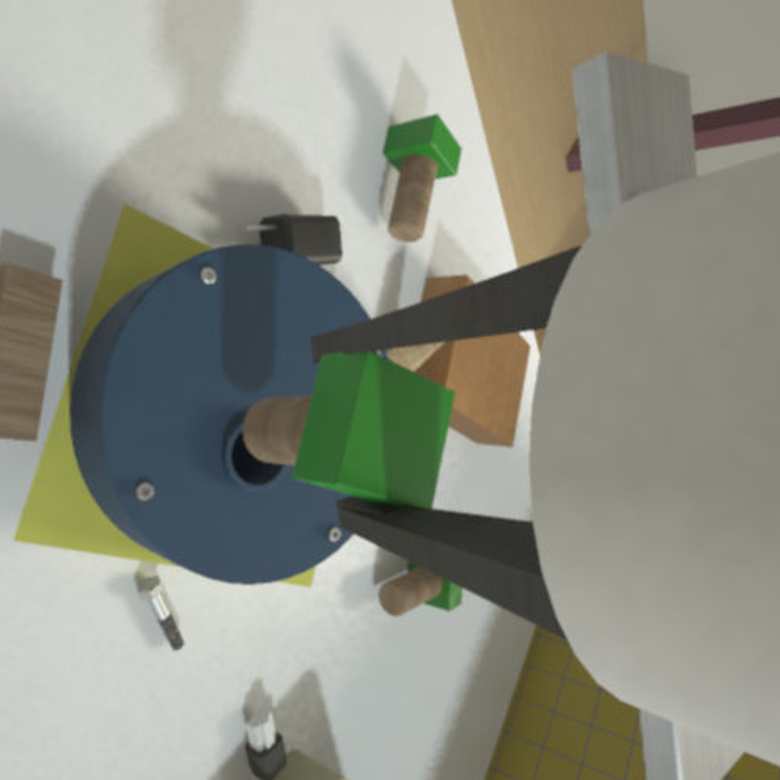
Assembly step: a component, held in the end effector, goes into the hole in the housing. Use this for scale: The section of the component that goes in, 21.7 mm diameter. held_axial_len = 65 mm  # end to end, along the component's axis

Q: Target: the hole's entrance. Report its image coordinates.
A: [259, 454]

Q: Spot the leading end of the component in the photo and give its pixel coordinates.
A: [269, 430]

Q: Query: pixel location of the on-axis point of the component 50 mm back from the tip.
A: [364, 433]

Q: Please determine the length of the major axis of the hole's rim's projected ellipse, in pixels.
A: 62 px

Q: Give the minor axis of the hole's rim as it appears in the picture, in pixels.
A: 54 px

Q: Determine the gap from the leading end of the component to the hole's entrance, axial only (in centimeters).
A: 1.2 cm

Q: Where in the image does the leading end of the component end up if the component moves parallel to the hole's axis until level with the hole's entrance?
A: [252, 429]

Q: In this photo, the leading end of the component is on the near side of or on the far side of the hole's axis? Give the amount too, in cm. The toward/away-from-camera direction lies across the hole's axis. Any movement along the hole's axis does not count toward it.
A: near side, 0.3 cm

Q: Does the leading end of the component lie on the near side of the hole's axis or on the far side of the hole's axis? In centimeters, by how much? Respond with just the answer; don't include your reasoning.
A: near side, 0.3 cm
